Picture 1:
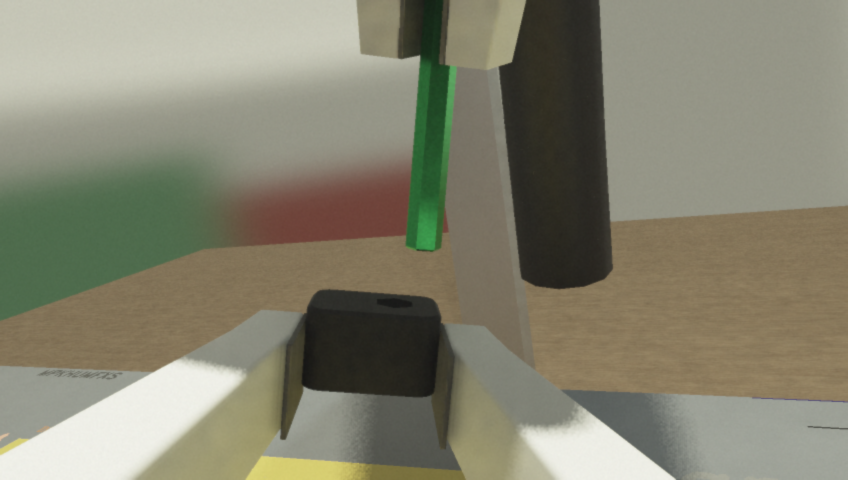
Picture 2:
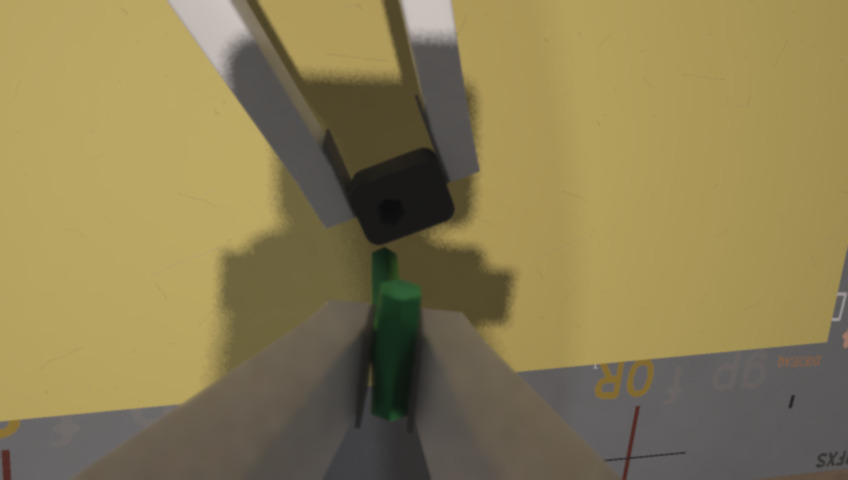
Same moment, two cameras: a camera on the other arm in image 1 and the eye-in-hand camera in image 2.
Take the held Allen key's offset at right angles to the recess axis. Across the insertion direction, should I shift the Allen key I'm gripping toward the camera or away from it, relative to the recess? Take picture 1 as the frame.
I should shift it toward the camera.
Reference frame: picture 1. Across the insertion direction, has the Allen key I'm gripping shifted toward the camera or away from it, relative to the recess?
It has shifted away from the camera.
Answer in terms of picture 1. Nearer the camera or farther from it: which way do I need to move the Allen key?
Nearer the camera.
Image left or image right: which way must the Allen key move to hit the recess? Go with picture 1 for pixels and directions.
Image left
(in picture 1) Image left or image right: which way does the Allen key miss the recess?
Image right
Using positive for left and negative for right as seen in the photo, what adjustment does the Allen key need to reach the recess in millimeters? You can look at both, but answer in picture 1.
+5.0 mm
